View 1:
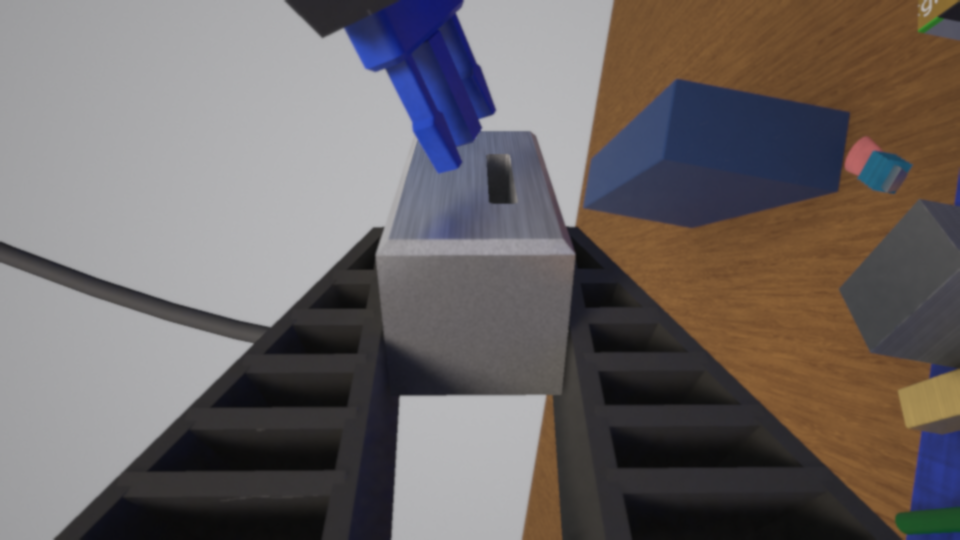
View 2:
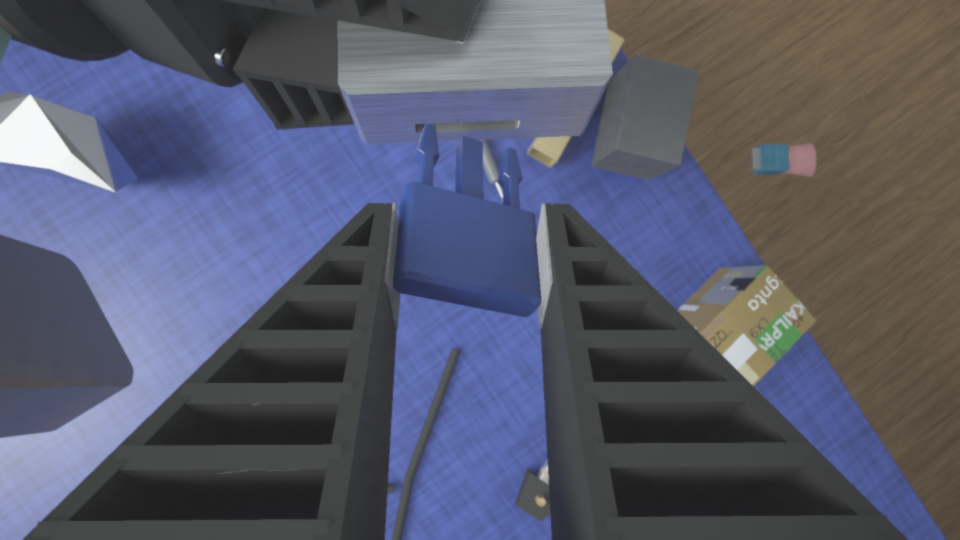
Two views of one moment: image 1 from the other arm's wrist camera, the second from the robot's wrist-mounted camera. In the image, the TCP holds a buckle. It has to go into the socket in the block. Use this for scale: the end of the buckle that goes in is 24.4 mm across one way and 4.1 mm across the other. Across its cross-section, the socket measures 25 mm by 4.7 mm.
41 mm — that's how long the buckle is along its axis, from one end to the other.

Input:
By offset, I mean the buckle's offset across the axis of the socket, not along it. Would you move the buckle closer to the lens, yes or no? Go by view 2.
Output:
No
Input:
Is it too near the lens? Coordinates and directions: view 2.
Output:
Yes
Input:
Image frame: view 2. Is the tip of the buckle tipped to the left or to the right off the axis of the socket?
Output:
right
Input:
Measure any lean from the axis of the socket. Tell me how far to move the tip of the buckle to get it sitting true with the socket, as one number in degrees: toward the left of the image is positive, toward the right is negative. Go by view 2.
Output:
2°
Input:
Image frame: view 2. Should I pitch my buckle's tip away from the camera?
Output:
No.
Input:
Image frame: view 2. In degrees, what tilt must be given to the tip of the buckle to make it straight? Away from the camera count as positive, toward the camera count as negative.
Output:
-23°
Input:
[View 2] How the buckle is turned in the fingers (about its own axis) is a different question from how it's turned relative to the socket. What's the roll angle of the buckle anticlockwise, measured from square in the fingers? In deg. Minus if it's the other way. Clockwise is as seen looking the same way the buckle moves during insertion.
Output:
-21
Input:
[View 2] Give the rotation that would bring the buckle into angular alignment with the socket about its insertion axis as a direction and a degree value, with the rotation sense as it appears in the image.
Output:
anticlockwise 20 deg
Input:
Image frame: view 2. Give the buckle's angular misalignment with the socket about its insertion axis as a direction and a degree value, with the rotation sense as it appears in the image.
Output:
clockwise 20 deg
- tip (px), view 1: (469, 139)
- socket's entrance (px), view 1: (500, 176)
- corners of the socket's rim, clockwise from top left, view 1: (485, 154), (509, 153), (518, 203), (488, 203)
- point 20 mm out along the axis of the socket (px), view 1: (502, 59)
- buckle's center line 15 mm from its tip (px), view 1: (431, 57)
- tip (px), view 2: (469, 143)
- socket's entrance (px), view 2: (467, 126)
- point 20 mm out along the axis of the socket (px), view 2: (471, 206)
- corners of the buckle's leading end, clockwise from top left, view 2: (425, 122), (517, 149), (509, 161), (420, 136)
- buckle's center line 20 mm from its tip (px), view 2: (469, 210)
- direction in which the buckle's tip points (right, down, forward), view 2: [-0.01, -0.83, 0.56]
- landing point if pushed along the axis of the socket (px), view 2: (467, 115)
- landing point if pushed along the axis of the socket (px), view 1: (469, 176)
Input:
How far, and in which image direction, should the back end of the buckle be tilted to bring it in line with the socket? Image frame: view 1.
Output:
23° to the right
